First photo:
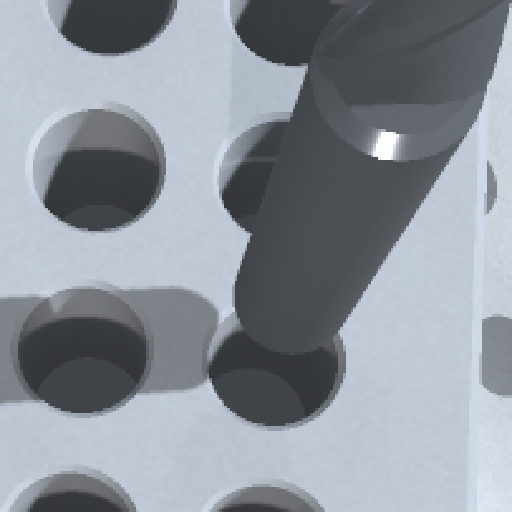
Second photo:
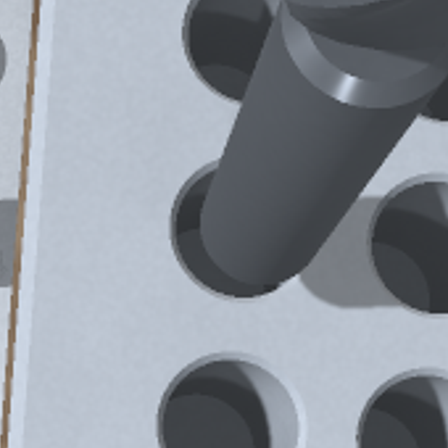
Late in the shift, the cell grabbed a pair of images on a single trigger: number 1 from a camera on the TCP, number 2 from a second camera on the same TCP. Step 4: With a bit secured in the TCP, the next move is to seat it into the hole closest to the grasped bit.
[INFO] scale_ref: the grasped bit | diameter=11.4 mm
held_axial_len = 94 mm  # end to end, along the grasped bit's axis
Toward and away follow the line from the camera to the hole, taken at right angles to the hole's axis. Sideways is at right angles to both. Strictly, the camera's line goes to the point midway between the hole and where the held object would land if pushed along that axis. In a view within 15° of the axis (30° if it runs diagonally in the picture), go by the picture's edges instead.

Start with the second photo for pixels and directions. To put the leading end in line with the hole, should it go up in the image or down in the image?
Up
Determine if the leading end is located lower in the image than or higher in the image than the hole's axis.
Lower
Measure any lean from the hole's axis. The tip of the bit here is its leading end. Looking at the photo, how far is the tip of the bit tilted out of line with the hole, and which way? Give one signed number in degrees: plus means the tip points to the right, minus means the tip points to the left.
2°
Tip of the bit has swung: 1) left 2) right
2
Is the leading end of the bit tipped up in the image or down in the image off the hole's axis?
Down
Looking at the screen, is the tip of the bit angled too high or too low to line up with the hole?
Too low
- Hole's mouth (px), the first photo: [273, 360]
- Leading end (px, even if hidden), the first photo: [289, 301]
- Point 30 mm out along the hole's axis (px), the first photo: [320, 237]
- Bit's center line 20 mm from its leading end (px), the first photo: [331, 214]
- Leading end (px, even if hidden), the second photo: [259, 229]
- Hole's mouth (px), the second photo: [244, 228]
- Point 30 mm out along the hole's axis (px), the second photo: [318, 117]
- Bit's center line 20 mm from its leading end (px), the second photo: [303, 148]
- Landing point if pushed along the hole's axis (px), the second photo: [240, 255]
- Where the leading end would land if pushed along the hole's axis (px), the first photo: [277, 334]
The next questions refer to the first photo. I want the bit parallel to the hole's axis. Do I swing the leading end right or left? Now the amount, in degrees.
2 degrees right
